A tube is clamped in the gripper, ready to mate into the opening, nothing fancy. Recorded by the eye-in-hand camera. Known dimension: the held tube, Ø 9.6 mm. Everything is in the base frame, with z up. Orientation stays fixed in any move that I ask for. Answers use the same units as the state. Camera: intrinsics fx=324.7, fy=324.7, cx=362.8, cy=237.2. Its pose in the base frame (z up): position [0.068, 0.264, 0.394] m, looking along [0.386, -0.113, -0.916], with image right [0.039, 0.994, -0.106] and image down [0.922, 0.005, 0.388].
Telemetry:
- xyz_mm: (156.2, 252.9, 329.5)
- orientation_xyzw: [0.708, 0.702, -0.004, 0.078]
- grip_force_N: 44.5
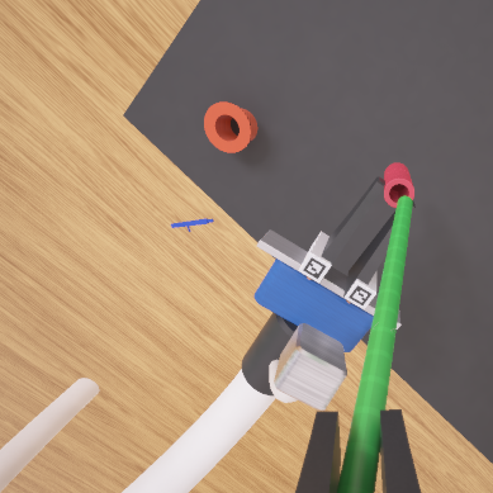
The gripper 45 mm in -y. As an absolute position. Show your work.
Now at (156.2, 252.9, 329.5)
Move by (0.0, -45.0, 0.0)
x: 156.2 + 0.0 = 156.2
y: 252.9 - 45.0 = 207.9
z: 329.5 + 0.0 = 329.5
Answer: (156.2, 207.9, 329.5)

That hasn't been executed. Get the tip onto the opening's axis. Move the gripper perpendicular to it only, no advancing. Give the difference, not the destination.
(-4.2, -3.6, 0.2)
